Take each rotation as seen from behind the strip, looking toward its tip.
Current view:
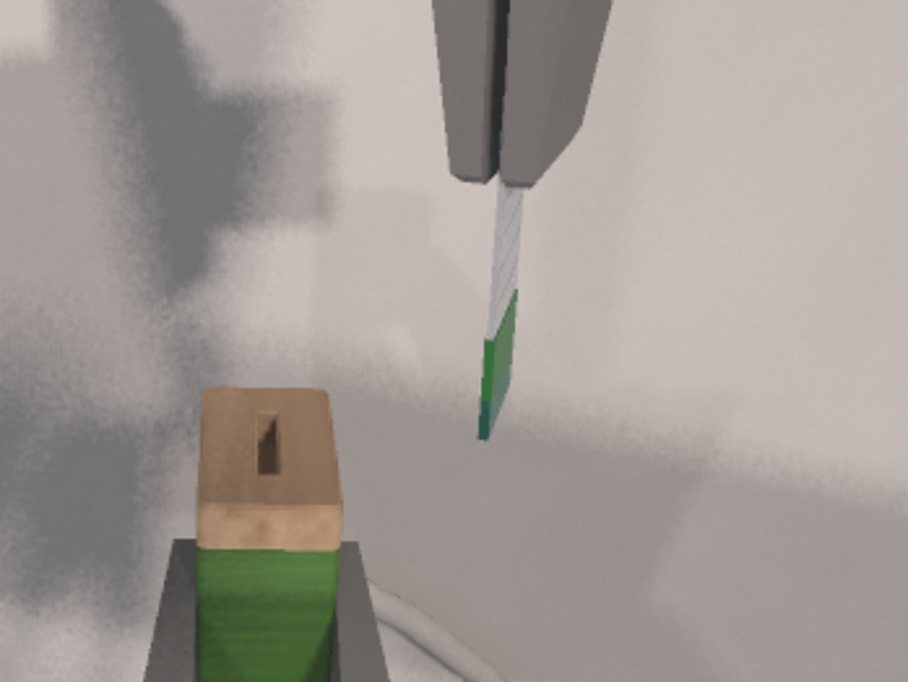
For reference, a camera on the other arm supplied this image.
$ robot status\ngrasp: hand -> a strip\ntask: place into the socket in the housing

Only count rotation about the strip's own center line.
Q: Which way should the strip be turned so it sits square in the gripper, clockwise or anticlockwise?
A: Clockwise
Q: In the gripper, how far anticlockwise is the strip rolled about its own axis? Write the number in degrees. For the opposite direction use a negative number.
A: 6
